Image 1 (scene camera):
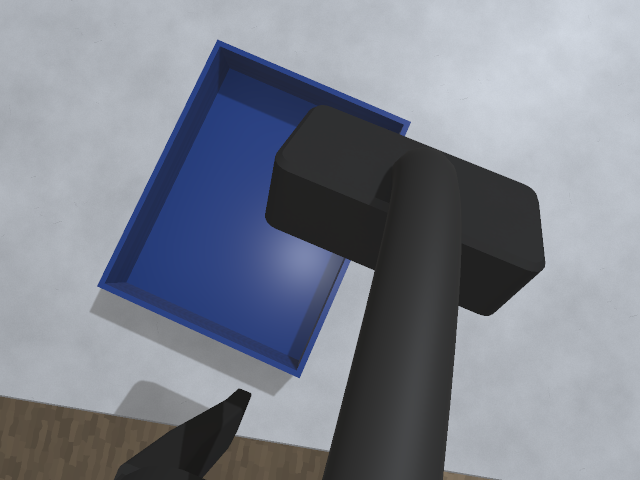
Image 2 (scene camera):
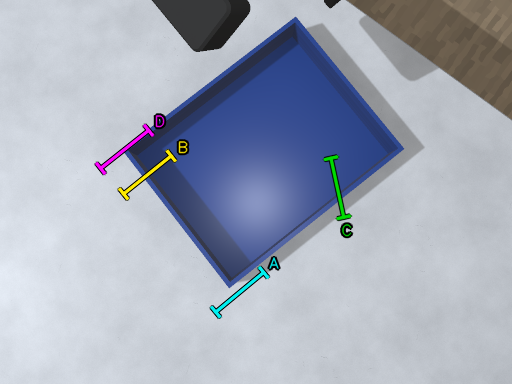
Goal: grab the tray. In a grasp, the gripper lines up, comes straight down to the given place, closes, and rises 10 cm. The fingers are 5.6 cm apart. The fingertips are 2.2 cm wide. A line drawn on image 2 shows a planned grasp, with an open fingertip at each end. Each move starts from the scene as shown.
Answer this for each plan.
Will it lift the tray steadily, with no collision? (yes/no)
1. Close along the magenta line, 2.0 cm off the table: no
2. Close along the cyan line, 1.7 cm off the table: no
